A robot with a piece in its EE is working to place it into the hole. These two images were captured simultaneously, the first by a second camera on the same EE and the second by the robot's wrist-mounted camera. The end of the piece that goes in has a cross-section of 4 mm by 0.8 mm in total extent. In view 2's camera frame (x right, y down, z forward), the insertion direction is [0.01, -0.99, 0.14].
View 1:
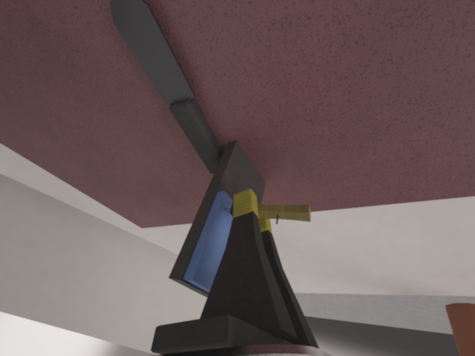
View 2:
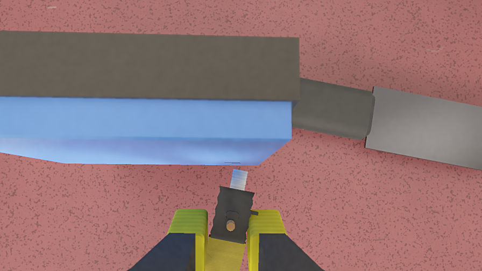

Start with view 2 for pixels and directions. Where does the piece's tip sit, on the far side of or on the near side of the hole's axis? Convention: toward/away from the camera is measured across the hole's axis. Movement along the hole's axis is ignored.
near side
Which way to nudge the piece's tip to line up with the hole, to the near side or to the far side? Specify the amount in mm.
1.4 mm to the far side
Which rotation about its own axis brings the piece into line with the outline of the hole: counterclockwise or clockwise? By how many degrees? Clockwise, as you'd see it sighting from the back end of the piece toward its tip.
Can't tell exactly from this view: somewhere between 24 degrees clockwise and 8 degrees counterclockwise. I'd look again from closer, or from another side.
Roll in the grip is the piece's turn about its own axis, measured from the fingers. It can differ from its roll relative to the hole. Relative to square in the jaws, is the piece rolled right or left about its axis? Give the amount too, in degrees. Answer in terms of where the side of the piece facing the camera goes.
Unclear from this view: somewhere between 18 degrees left and 14 degrees right. A closer look or another angle would help.
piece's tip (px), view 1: [226, 210]
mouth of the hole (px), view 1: [226, 210]
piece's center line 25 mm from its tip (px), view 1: [263, 211]
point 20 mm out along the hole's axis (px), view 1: [252, 208]
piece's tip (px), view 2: [240, 170]
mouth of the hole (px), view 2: [232, 162]
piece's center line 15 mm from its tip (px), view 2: [229, 226]
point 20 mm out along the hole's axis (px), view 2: [231, 237]
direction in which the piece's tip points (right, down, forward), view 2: [0.19, -0.97, 0.13]
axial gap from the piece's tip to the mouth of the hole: 2.1 mm
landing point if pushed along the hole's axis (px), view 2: [240, 162]
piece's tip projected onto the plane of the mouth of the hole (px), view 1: [224, 210]
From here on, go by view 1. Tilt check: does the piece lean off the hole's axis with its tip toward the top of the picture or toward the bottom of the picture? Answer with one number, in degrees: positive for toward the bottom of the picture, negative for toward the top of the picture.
-5
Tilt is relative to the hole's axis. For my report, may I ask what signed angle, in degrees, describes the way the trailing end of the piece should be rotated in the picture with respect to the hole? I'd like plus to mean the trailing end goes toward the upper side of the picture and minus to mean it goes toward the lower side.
+5°
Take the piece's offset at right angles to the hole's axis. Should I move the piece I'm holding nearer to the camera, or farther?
I should move it farther.
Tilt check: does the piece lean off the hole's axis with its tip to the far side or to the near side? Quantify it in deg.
9 degrees to the near side
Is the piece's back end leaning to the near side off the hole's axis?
no
